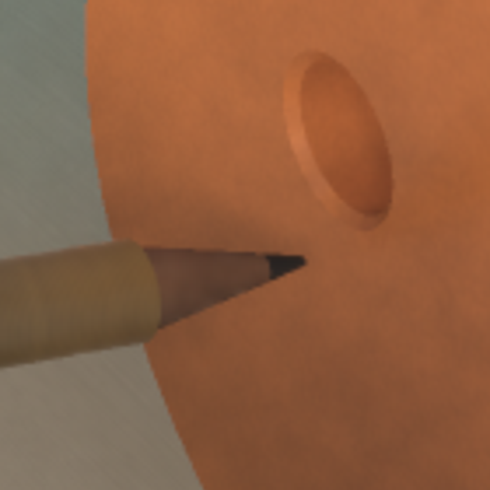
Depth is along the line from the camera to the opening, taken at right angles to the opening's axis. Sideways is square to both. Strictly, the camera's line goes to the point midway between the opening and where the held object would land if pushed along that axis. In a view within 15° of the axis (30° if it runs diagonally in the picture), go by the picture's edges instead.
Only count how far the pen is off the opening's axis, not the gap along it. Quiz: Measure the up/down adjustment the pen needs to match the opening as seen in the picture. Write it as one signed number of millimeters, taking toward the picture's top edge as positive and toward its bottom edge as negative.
+9.8 mm
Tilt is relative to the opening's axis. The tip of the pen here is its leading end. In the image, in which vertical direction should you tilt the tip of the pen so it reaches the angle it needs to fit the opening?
Up
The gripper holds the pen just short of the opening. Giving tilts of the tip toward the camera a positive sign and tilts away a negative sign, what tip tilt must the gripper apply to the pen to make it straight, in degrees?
+5°
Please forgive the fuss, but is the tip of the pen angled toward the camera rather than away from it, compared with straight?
No
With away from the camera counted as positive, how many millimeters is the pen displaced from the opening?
9.3 mm
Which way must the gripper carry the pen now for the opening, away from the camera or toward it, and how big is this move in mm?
Toward the camera, 9.3 mm.
